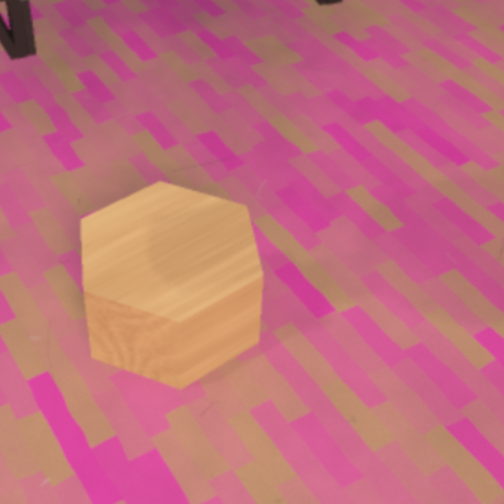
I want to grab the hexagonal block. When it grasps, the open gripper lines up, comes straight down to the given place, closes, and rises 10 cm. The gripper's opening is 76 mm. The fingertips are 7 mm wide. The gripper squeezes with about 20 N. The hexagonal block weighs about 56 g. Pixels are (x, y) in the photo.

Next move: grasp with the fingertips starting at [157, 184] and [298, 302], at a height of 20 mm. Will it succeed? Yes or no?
No
